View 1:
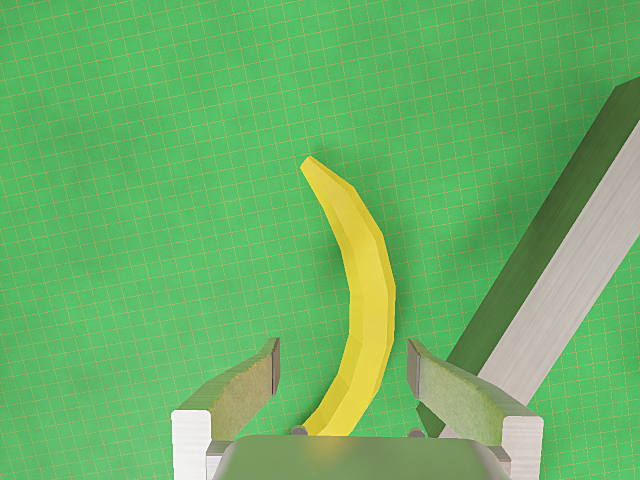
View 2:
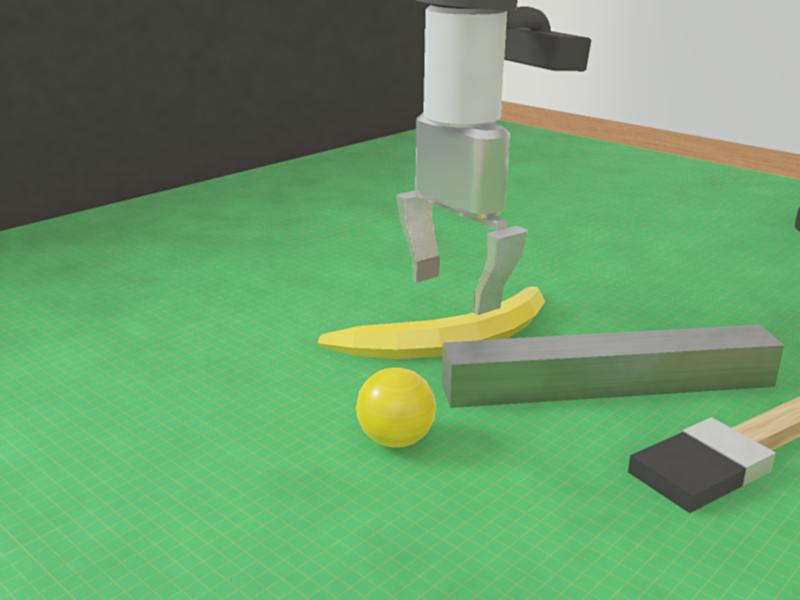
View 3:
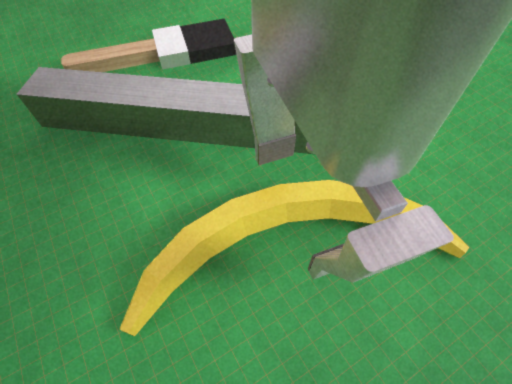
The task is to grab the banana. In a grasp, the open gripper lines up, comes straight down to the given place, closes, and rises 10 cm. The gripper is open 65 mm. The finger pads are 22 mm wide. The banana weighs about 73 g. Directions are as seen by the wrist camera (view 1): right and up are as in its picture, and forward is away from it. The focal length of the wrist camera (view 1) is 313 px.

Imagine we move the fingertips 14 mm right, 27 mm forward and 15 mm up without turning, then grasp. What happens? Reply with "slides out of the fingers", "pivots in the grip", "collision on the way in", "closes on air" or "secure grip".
secure grip

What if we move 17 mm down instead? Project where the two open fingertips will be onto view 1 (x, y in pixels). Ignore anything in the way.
(280, 389) and (406, 391)
